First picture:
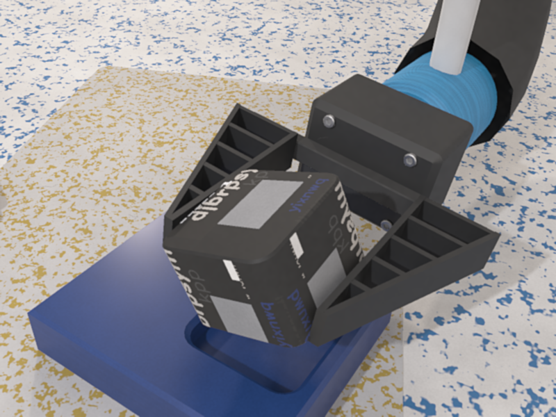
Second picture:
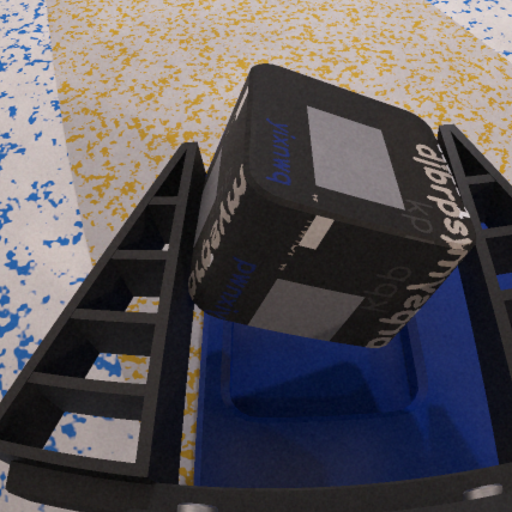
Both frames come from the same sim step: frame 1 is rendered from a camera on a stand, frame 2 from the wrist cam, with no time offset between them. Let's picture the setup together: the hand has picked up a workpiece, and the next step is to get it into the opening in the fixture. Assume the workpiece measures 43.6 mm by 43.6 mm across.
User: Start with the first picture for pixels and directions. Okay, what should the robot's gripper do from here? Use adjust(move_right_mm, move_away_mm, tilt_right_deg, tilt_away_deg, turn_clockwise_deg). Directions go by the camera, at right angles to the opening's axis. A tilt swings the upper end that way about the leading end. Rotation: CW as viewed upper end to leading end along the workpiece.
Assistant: adjust(-3.9, 9.0, 21, -6, -1)

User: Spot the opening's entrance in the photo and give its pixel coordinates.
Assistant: [270, 323]

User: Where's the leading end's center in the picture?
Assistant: [283, 290]

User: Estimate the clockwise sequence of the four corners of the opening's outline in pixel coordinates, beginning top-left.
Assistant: [181, 335], [254, 265], [353, 312], [289, 396]

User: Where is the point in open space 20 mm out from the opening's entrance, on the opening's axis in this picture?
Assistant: [271, 282]

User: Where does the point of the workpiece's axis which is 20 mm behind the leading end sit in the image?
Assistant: [262, 241]

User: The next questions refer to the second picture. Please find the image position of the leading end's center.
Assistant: [292, 255]

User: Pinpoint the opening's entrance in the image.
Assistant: [321, 331]

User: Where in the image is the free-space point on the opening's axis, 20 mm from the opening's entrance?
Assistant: [328, 290]

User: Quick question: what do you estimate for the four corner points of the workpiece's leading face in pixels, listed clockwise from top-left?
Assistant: [207, 168], [364, 214], [392, 350], [188, 310]

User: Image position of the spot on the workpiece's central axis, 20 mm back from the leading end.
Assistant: [331, 191]

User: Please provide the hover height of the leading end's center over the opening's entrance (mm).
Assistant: 25.6

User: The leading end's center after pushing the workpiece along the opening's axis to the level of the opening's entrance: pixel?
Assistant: [288, 312]

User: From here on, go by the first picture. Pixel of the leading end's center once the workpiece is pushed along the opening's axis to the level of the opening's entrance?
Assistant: [280, 343]

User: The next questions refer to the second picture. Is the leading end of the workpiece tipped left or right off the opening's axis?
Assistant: left

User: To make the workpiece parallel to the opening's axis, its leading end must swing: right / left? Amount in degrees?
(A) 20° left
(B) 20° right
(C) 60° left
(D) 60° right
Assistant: B

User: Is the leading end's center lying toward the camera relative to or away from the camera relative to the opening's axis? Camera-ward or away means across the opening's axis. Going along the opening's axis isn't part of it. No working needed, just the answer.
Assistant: away

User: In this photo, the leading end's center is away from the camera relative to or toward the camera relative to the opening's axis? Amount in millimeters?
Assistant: 4.4 mm away

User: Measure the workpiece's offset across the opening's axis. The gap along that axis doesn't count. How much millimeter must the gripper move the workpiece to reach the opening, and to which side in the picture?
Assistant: 8.7 mm to the right

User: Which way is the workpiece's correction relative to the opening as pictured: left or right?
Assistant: Right
